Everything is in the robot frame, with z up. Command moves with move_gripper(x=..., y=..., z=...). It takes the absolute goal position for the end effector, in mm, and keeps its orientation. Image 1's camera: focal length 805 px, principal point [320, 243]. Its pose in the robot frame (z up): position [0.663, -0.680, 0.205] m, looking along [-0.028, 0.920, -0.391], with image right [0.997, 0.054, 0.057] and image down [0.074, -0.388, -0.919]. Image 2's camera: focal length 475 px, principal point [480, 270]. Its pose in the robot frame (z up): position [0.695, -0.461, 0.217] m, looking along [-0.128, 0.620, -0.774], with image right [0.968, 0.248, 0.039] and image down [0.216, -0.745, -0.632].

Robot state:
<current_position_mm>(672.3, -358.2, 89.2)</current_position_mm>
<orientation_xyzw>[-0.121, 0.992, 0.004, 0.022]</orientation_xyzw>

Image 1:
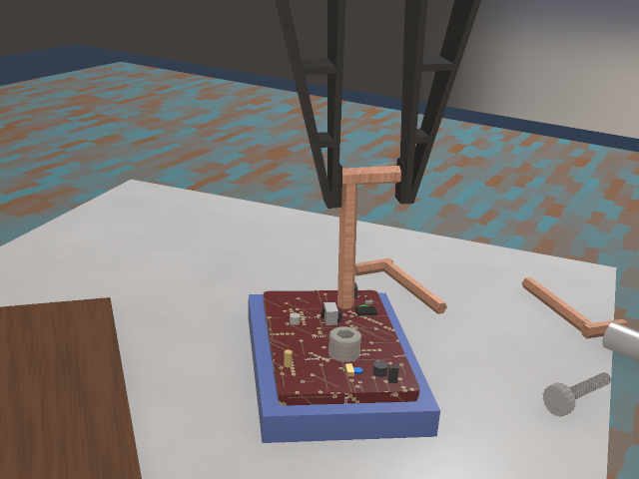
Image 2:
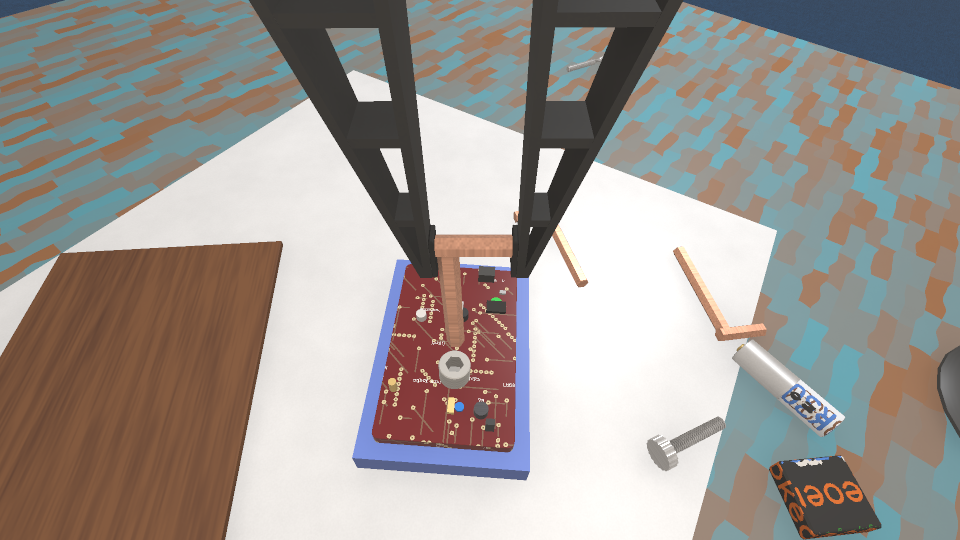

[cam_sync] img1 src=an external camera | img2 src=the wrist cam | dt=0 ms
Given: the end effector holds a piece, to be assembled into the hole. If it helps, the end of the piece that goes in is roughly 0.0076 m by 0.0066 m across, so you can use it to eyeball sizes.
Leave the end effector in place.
move_gripper(x=672.3, y=-358.2, z=89.2)
